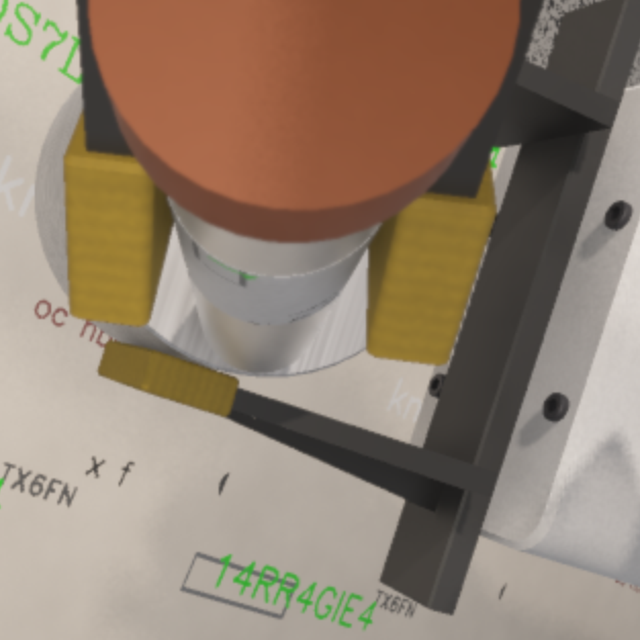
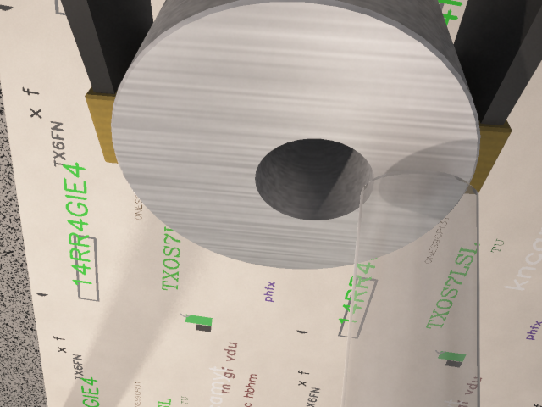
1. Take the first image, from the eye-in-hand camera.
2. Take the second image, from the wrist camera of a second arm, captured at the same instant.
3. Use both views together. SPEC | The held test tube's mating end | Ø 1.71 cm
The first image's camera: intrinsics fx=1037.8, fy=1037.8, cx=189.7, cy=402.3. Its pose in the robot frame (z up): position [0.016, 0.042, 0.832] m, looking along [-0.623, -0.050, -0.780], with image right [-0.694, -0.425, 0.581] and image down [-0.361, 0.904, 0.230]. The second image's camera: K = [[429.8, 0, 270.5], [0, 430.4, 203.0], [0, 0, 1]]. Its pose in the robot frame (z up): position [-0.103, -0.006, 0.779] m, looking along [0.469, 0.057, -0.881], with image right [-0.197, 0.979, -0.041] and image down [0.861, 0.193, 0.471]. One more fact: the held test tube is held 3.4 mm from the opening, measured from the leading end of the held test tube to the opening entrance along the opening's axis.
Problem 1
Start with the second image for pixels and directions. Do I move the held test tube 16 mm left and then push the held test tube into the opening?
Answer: Not yet. Swing the held test tube's tail end 8° right and 19° to the near side, pivoting on its tip. Then make that move, and push it straight in.
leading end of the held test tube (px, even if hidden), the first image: (260, 314)
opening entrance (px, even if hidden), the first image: (261, 201)
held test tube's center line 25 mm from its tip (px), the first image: (264, 282)
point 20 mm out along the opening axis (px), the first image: (315, 188)
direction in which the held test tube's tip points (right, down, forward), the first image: [0.05, 0.07, 1.00]
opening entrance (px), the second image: (313, 183)
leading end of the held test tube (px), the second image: (417, 191)
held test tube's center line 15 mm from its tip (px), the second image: (413, 288)
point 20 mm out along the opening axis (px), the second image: (309, 290)
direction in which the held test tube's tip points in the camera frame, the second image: [0.15, -0.93, 0.33]
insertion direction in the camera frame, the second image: [0.09, -0.76, 0.64]
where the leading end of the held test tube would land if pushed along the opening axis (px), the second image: (414, 175)
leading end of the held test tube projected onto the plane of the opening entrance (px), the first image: (252, 313)
